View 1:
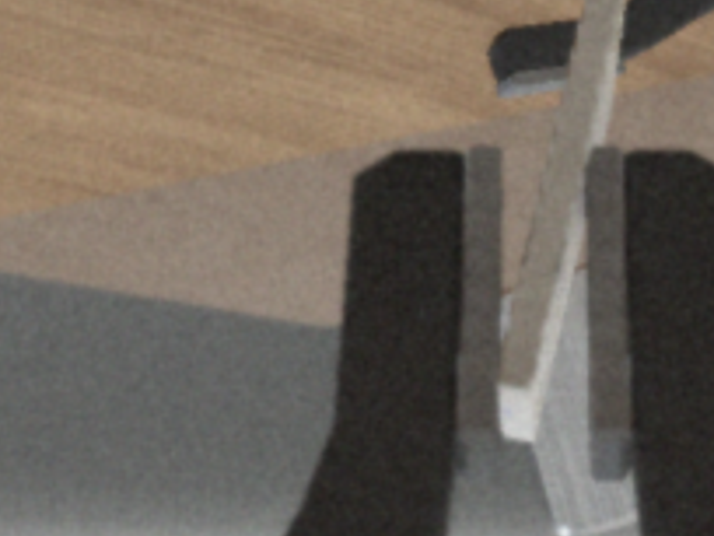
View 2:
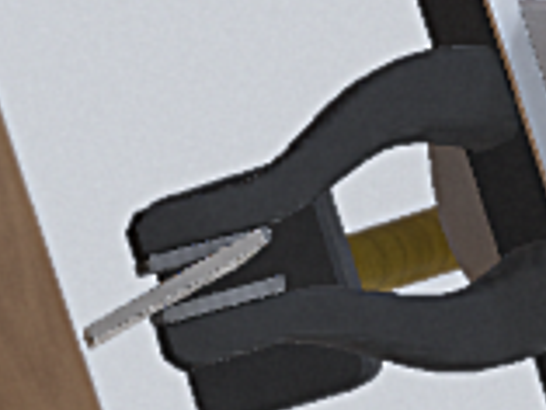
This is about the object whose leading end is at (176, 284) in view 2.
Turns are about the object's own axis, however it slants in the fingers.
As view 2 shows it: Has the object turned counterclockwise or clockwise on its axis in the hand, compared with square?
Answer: counterclockwise
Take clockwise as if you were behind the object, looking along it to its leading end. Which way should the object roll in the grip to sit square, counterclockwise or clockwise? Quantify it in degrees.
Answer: counterclockwise, 13°
